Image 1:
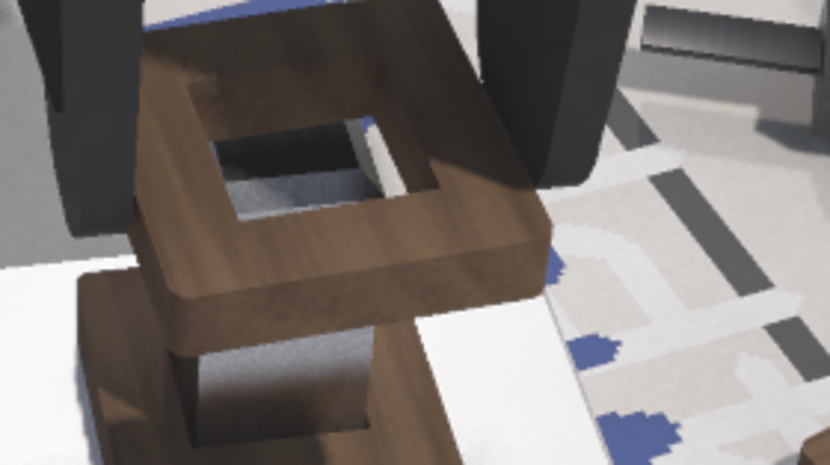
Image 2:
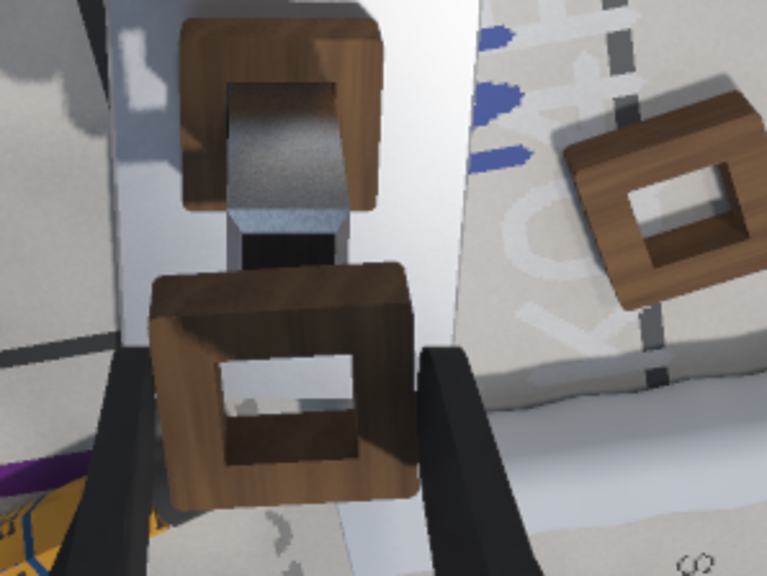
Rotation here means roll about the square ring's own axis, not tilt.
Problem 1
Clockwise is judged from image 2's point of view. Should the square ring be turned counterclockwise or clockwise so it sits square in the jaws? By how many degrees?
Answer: Clockwise, 4 degrees
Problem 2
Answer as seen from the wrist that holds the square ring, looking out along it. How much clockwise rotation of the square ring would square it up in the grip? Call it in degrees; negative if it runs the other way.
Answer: +4
